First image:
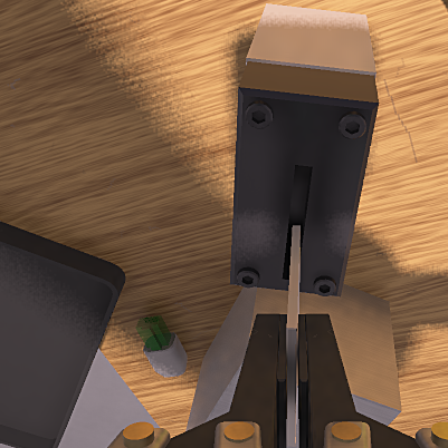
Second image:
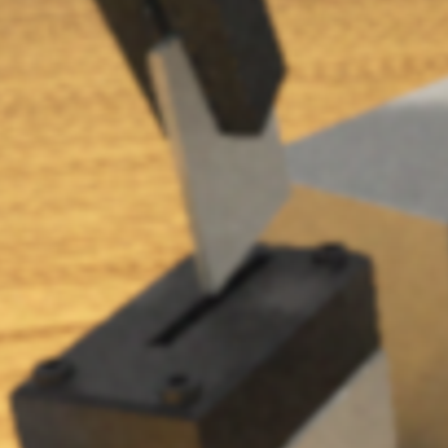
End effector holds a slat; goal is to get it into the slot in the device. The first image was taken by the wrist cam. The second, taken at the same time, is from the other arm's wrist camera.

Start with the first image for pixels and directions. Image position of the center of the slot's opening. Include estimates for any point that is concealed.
(296, 227)
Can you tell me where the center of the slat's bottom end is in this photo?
(296, 280)
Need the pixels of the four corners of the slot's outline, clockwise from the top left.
(295, 164), (312, 166), (297, 280), (282, 279)
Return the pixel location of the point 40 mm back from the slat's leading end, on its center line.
(291, 388)
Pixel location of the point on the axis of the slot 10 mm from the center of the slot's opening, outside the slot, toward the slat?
(294, 250)
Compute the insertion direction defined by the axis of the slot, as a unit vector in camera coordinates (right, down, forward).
[0.06, -0.56, 0.82]
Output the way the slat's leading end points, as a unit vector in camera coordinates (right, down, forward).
[0.03, -0.48, 0.87]
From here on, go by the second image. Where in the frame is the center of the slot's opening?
(215, 297)
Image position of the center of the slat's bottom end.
(250, 242)
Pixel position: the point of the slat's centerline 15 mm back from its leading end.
(233, 161)
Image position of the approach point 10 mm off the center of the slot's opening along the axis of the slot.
(206, 240)
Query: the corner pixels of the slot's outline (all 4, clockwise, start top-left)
(143, 345), (257, 251), (280, 254), (167, 348)
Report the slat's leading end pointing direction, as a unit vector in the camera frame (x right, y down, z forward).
[0.13, 0.80, 0.58]
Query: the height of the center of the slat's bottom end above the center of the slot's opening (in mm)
3.1 mm
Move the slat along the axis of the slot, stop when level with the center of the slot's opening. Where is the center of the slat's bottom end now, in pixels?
(252, 258)
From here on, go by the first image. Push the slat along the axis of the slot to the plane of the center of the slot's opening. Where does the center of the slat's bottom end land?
(296, 272)
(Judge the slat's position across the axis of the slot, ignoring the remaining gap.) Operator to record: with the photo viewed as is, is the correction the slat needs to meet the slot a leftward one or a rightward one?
Leftward
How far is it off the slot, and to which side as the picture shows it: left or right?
1.1 mm to the right
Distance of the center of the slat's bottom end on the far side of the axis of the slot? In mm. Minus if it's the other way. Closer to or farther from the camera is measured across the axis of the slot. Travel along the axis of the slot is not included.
16.4
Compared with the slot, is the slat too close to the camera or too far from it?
Too far
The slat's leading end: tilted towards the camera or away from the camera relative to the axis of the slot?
away
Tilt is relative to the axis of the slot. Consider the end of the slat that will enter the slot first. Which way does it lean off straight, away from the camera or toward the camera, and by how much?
Away from the camera, 5°
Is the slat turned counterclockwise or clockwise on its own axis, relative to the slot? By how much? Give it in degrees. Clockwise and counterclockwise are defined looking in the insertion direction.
counterclockwise, 5°
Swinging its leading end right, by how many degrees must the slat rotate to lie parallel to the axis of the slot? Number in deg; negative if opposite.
1
